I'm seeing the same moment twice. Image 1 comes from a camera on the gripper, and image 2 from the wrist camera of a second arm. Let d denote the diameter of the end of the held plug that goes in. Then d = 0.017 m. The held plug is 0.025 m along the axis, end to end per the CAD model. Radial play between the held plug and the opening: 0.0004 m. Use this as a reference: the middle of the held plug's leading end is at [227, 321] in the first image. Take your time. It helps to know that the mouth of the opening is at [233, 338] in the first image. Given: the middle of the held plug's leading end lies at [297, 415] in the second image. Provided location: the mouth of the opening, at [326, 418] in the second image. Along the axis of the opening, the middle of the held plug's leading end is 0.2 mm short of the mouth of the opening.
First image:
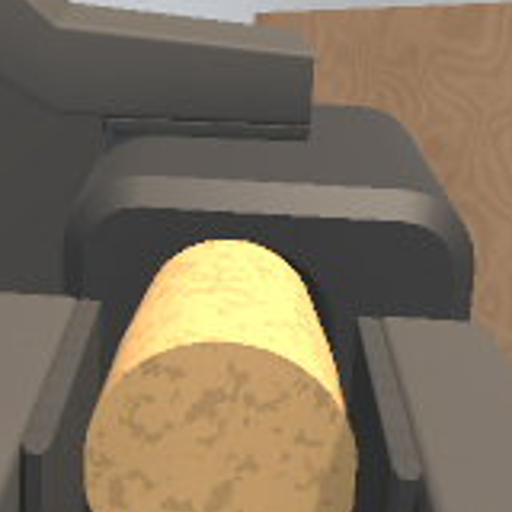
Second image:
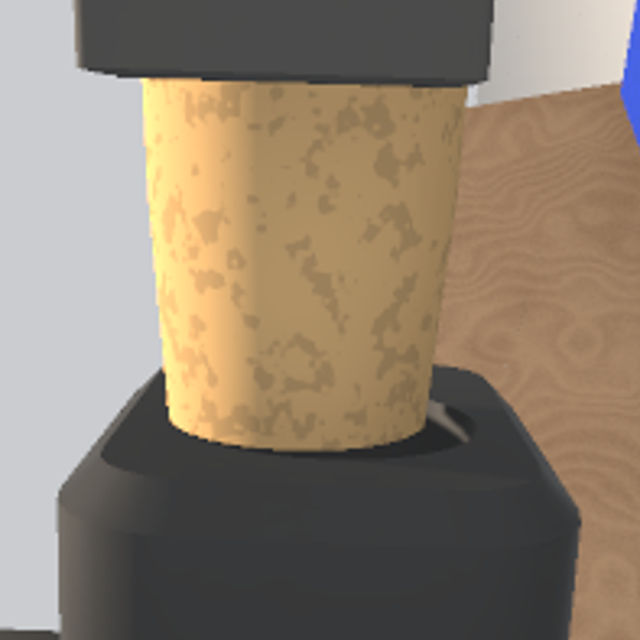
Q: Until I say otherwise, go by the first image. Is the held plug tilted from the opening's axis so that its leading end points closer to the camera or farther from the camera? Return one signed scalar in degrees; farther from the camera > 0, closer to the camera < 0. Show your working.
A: Leading end at [227, 321]
20 mm back along its center line: [221, 433]
If it were straight, that would be at [224, 436]
The difference has a component of 2.5 px closer to the camera
At about 13.18 px/mm, that's 2.5 / 13.18 = 0.2 mm
Its rear end leans asin(0.2 / 20) = 1° that way, so its leading end points farther from the camera
Answer: 1
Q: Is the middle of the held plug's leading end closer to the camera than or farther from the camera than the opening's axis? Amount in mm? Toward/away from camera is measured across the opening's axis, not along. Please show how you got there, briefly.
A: The first image: leading end at [227, 321], opening at [233, 338]
The second image: leading end at [297, 415], opening at [326, 418]
Let g be the gap along the axis, d the offset away from the first image's camera, and s the offset to the right in the first image
s ≈ -0.6 mm
In the first image it looks -1.5 mm out along the axis: 0.41 g + 0.91 d + 0.01 s = -1.5
In the second image it looks 0.1 mm out along the axis: 0.97 g + 0.01 d + 0.24 s = 0.1
Solving: g = 0.3 mm, d = -1.8 mm
Answer: 1.8 mm closer
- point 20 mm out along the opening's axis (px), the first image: [231, 457]
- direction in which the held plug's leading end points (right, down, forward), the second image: [-0.03, 0.96, 0.26]
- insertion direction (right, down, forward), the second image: [-0.04, 0.97, 0.25]
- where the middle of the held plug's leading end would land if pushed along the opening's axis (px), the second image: [297, 419]
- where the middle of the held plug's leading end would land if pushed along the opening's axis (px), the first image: [227, 320]
